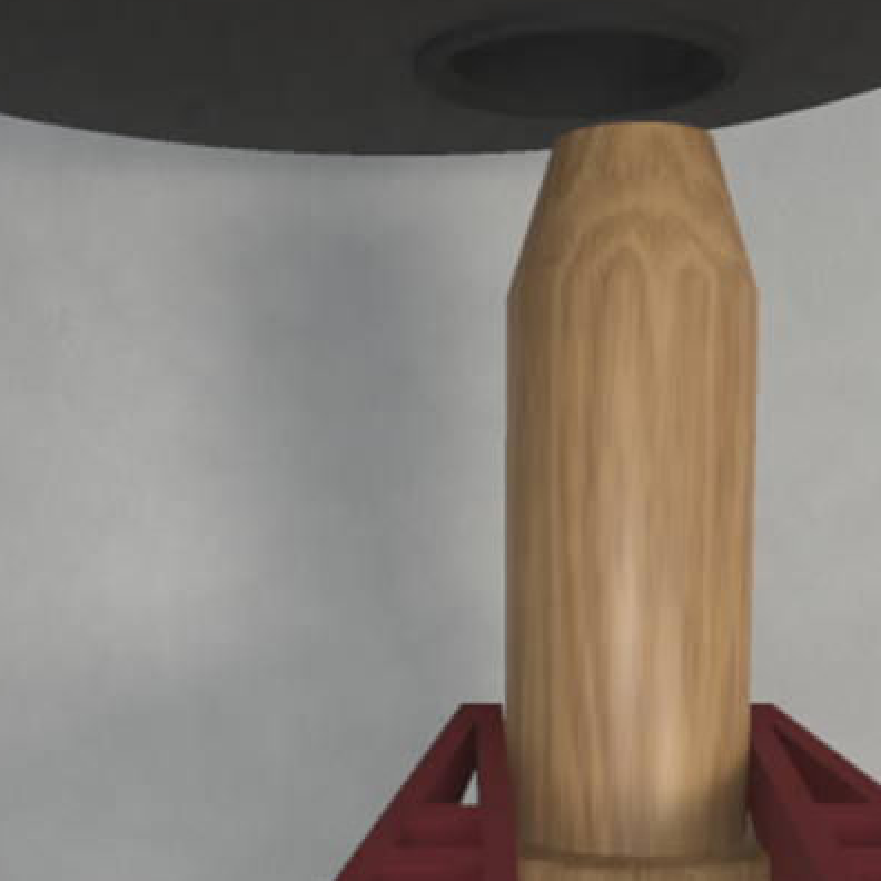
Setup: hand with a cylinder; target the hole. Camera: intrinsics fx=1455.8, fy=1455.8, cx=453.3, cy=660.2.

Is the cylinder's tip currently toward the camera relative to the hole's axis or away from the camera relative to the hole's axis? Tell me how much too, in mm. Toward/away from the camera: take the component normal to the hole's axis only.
Away, 0.7 mm

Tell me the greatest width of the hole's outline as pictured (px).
260 px

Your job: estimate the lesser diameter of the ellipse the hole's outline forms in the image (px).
74 px

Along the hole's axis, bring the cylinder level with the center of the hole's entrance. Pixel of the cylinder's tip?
[634, 77]

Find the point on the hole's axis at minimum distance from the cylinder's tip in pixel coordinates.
[577, 142]

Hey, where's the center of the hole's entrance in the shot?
[578, 77]

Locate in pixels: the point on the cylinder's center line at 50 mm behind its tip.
[626, 646]

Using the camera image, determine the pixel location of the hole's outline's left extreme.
[449, 80]

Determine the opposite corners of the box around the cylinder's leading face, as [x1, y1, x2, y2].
[554, 122, 713, 160]

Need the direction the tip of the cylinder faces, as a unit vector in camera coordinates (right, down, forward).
[0.00, -0.99, -0.11]

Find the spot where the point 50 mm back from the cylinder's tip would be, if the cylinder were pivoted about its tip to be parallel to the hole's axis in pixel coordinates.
[626, 646]

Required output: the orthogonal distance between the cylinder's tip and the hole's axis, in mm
5.5 mm
